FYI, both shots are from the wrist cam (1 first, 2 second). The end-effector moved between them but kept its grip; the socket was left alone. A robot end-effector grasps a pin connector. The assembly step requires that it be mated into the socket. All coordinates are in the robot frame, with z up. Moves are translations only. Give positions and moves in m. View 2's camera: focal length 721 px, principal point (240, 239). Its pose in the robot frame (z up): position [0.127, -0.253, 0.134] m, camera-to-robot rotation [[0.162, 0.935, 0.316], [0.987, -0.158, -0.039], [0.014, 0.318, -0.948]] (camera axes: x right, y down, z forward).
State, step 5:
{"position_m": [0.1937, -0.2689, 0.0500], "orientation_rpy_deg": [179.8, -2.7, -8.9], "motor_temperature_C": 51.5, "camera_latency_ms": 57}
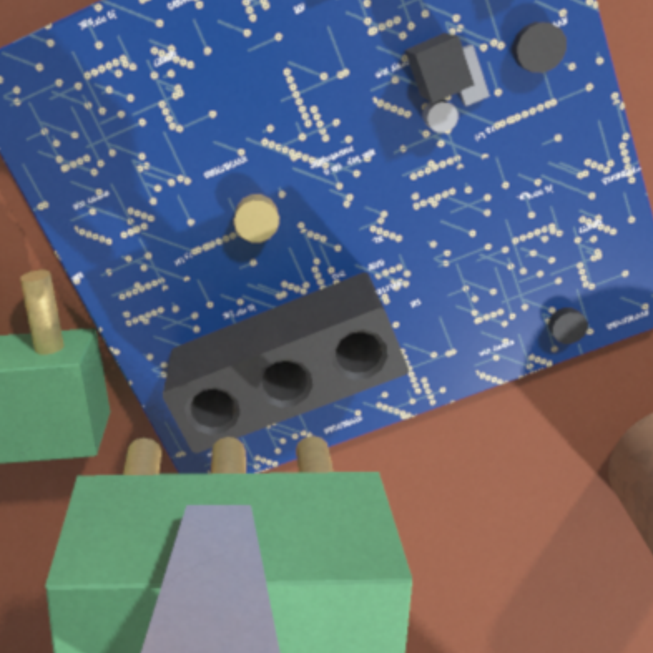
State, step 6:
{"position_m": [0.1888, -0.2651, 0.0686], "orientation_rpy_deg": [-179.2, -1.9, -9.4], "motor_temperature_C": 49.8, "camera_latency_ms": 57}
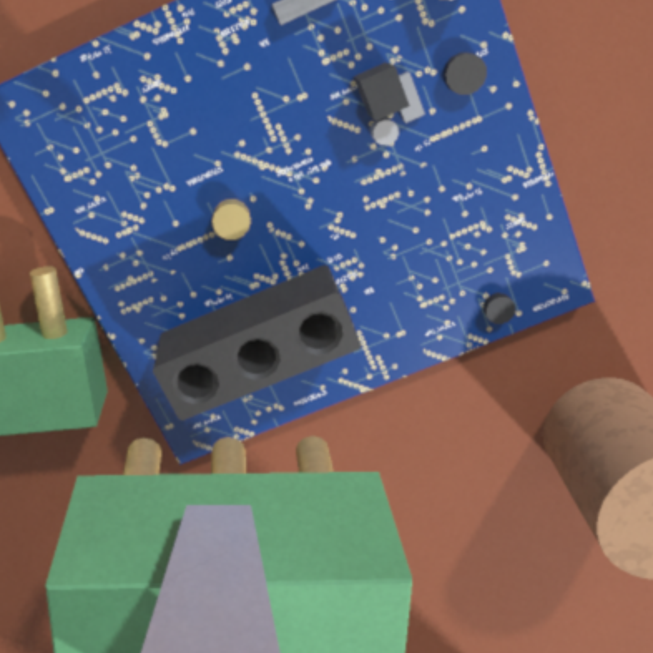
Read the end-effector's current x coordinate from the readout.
0.1888 m
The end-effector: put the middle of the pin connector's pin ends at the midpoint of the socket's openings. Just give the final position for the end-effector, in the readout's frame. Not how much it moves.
[0.1890, -0.2601, 0.0420]
